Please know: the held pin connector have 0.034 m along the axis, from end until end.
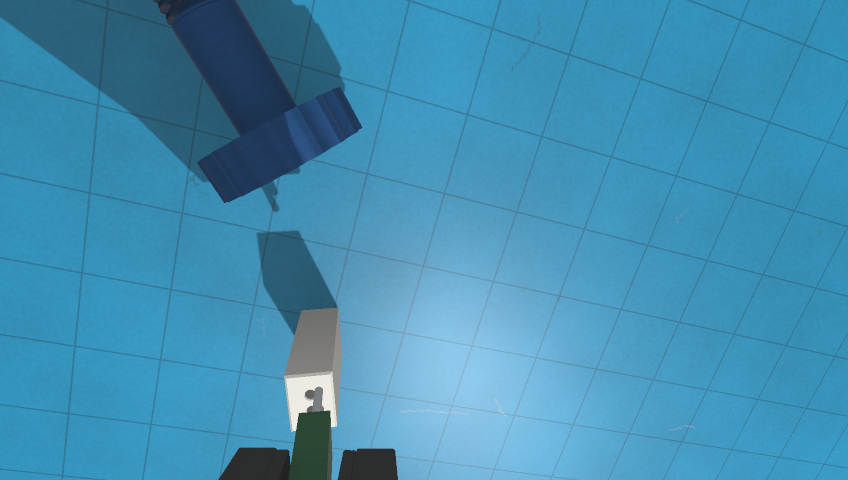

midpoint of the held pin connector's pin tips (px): (319,399)
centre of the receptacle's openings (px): (311,403)
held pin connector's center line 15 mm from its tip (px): (313,465)
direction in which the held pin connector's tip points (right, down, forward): [-0.16, -0.27, 0.95]
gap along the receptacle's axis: 8.3 mm
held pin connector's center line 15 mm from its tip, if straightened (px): (310,467)
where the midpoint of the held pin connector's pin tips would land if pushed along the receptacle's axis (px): (322,371)

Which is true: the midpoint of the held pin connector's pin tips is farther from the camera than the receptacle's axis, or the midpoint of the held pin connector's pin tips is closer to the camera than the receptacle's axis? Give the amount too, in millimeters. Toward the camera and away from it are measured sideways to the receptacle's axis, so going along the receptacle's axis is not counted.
closer, 6.8 mm

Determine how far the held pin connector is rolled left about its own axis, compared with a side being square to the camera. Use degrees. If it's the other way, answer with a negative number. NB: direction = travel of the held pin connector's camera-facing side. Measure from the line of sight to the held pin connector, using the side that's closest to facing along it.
7

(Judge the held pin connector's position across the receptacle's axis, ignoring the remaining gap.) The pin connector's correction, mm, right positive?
-1.3 mm

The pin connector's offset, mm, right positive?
1.3 mm

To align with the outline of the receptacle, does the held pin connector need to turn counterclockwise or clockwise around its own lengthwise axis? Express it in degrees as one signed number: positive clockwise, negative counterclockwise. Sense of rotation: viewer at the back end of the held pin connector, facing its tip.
-2

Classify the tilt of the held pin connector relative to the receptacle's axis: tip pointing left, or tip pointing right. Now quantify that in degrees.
left, 1°

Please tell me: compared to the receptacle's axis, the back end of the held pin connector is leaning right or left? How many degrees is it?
right, 1°

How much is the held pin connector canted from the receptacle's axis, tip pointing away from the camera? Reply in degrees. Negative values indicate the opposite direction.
1

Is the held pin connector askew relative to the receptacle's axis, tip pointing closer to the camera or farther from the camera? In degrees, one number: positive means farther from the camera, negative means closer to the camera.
1
